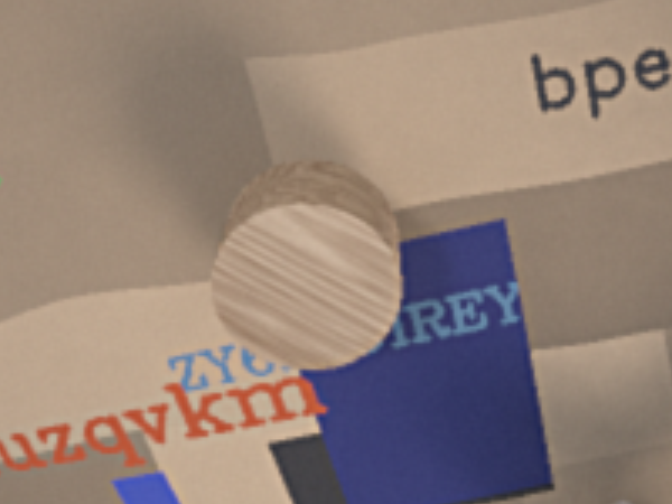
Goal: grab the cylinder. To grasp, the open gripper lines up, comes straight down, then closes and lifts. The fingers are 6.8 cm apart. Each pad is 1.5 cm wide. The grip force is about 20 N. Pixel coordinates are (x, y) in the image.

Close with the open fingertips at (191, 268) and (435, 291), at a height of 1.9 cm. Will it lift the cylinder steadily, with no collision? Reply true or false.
true
